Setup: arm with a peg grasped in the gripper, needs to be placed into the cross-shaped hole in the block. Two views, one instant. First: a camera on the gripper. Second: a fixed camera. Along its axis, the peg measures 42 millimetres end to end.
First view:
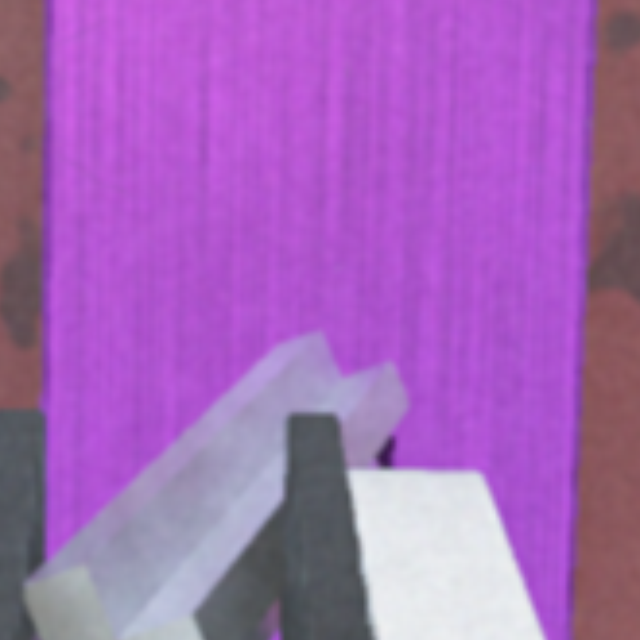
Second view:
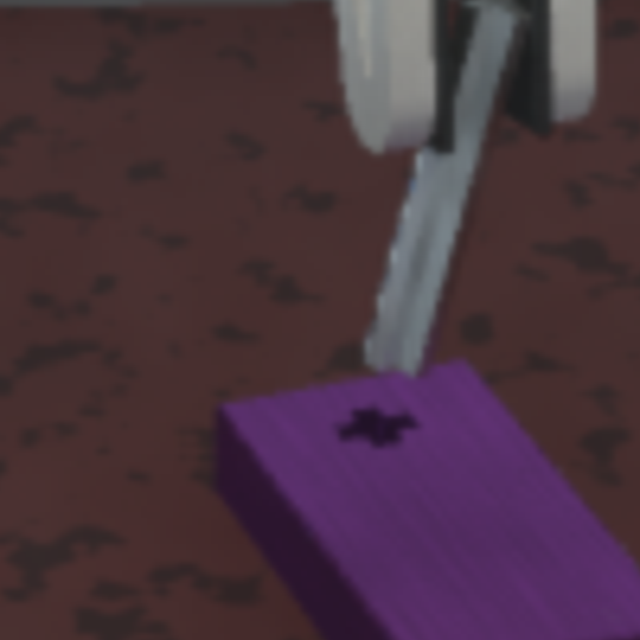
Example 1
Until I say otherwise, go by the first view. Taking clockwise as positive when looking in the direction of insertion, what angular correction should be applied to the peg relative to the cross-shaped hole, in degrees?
24.3°
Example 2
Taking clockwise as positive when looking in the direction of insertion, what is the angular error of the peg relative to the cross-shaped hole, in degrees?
-24.3°
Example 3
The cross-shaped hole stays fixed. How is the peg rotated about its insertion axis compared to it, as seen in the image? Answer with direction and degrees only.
counterclockwise 24.3 degrees
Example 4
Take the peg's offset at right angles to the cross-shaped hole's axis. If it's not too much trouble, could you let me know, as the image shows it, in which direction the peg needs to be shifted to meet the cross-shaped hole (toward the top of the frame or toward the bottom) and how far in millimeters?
Toward the bottom of the frame, 5.9 mm
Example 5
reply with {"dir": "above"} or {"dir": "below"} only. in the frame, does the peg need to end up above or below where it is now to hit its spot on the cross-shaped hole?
{"dir": "below"}
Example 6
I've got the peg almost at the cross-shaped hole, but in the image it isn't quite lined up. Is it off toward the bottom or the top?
top
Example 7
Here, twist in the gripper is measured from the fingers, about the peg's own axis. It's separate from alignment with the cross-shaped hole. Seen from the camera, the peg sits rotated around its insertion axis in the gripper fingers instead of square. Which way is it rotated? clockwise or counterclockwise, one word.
counterclockwise
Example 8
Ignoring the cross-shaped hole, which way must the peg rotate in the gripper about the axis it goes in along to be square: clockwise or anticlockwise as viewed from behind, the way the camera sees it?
clockwise
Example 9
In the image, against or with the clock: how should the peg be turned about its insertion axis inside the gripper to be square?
with the clock
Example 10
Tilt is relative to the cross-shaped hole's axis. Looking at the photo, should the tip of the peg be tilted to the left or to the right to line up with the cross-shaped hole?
To the left.
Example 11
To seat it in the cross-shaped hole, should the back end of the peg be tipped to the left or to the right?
right
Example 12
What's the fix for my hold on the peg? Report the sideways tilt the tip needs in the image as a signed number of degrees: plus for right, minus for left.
-13.9°
